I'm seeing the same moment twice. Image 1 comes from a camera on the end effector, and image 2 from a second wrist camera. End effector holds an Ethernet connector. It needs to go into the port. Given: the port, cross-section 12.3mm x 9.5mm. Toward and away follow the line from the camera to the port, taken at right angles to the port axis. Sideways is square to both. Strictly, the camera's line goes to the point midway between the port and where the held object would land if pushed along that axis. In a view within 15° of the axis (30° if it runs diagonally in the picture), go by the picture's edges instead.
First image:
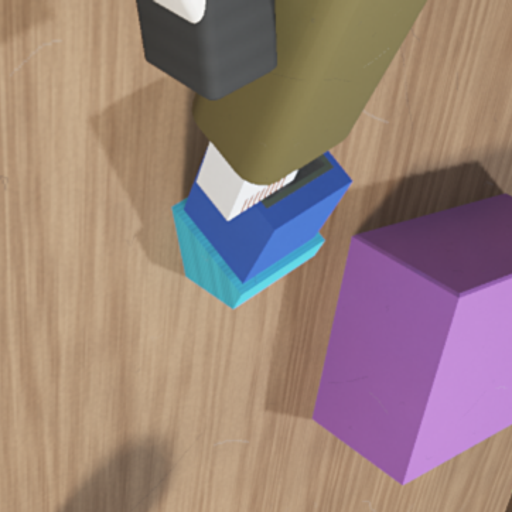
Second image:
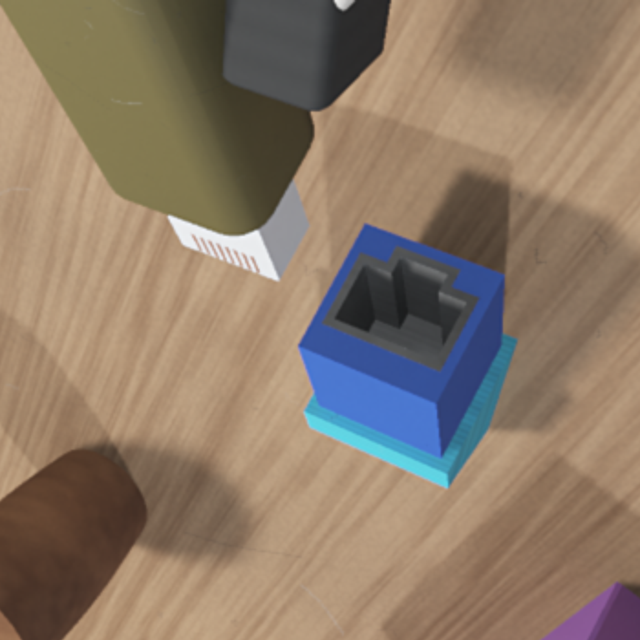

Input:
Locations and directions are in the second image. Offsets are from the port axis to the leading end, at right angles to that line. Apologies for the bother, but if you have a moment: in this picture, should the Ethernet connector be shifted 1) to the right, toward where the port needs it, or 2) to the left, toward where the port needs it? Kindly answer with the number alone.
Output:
1

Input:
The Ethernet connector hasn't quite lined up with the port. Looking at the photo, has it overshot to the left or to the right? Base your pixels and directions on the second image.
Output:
It has overshot to the left.

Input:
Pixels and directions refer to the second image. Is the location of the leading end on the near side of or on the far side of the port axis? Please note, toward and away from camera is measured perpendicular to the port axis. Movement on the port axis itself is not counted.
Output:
far side

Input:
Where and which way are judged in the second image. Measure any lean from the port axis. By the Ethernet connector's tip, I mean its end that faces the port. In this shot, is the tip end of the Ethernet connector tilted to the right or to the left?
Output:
It's tilted to the right.

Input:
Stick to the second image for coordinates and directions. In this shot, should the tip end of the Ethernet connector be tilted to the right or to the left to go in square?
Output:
It should be tilted to the left.

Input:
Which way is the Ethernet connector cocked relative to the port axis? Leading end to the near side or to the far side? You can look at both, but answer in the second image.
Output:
near side

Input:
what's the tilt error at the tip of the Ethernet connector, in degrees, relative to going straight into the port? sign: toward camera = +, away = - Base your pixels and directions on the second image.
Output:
+2°
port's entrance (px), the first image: (282, 164)
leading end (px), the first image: (244, 181)
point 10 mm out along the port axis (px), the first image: (302, 126)
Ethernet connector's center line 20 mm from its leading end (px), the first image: (283, 94)
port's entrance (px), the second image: (399, 310)
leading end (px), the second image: (246, 236)
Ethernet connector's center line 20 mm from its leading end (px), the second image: (196, 124)
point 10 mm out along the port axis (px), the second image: (393, 269)
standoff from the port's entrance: 13 mm
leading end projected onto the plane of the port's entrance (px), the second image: (266, 290)
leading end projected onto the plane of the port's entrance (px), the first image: (223, 226)
